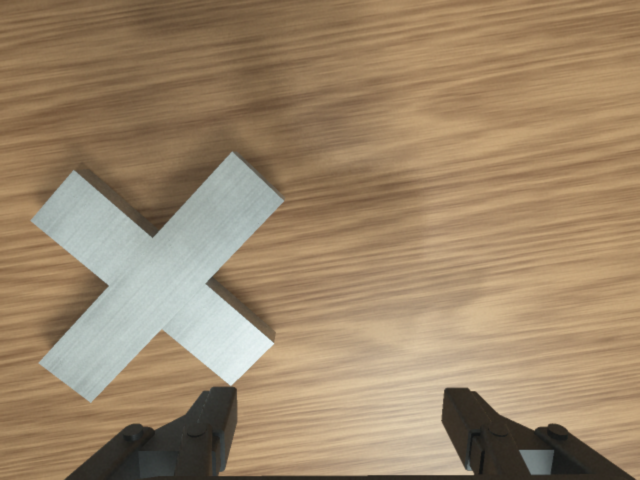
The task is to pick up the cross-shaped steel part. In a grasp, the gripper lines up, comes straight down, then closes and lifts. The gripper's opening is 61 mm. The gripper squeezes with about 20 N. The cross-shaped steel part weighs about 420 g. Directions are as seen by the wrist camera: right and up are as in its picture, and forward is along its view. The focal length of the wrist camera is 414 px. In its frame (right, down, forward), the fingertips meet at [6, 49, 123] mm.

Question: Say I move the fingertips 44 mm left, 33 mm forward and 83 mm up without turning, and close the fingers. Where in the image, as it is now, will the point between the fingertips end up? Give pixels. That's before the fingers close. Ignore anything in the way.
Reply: [219, 150]

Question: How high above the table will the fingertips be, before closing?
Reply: 7 mm

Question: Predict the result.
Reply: A finger catches its edge, and pushes it aside.
